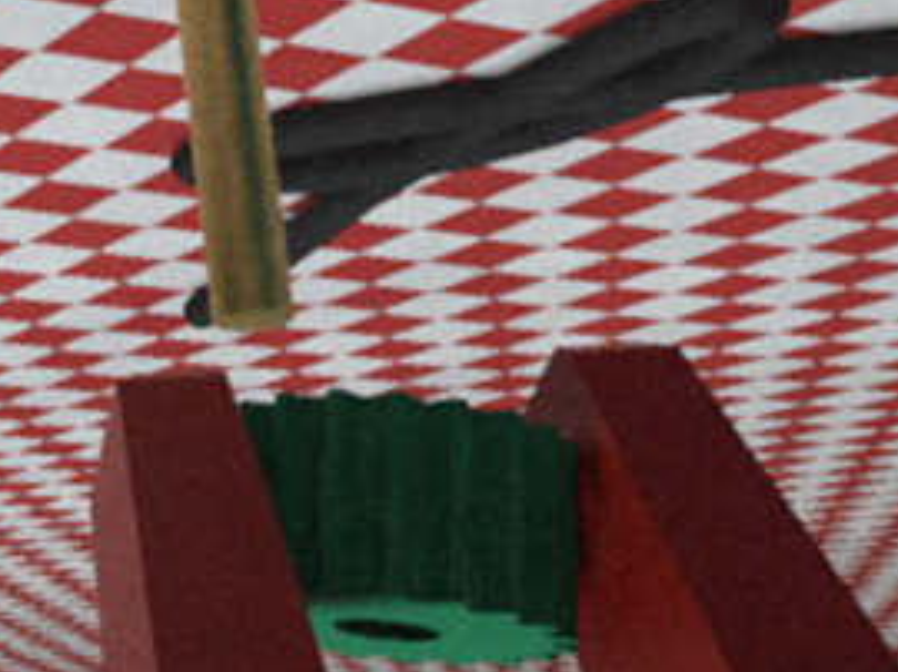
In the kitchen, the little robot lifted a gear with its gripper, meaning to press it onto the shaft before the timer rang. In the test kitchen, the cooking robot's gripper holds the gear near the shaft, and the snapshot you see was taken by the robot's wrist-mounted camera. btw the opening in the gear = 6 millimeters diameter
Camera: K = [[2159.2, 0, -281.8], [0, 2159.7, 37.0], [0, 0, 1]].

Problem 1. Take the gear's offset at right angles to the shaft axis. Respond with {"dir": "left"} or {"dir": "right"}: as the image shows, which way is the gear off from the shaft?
{"dir": "right"}
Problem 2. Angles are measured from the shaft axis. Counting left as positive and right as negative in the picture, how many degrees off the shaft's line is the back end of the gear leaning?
9°
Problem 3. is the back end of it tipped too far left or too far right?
left
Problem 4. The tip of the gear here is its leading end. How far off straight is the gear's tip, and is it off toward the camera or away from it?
4°, away from the camera
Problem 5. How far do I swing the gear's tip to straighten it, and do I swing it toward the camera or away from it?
4°, toward the camera
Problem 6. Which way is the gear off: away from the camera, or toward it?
toward
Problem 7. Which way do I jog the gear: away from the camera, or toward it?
away
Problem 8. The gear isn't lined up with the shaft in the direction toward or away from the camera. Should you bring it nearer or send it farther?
Farther
